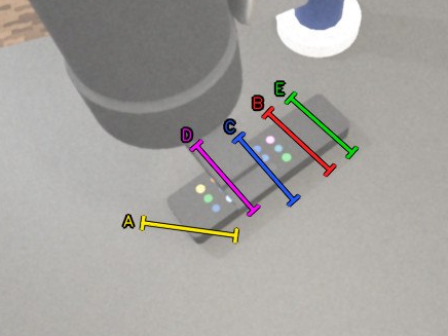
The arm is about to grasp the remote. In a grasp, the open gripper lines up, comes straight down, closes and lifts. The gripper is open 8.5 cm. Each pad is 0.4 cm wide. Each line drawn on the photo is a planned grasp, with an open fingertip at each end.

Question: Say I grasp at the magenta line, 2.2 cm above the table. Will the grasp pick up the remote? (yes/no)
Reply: no
